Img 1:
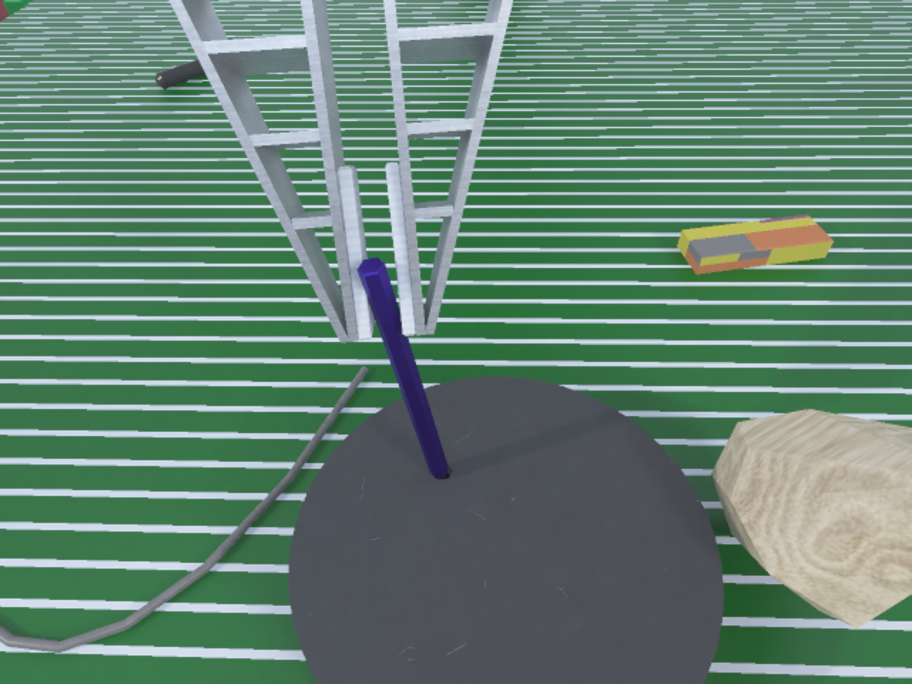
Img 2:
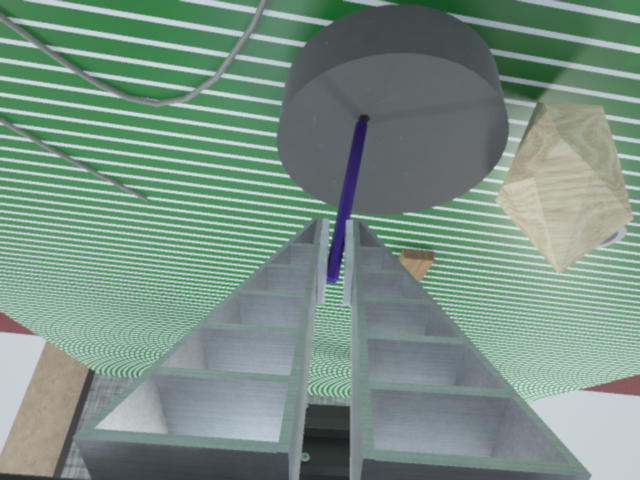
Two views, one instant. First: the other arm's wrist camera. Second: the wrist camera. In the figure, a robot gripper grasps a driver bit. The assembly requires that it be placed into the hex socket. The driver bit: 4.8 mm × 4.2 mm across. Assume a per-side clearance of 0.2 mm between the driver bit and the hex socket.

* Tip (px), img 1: (439, 471)
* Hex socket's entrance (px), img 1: (442, 471)
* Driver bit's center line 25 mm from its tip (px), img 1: (420, 414)
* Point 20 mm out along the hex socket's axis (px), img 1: (438, 423)
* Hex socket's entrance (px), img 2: (363, 118)
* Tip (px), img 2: (361, 123)
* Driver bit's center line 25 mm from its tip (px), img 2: (352, 173)
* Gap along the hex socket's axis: 2 mm
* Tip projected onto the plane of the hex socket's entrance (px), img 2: (362, 120)
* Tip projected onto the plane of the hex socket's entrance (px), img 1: (439, 474)
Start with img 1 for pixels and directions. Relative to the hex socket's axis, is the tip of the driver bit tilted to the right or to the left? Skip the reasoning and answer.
Right
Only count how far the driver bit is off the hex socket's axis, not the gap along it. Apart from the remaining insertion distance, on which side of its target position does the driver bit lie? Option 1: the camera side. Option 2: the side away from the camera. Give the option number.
1
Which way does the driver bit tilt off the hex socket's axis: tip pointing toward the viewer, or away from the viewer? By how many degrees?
2 deg away
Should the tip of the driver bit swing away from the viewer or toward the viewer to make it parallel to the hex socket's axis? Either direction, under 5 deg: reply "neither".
neither
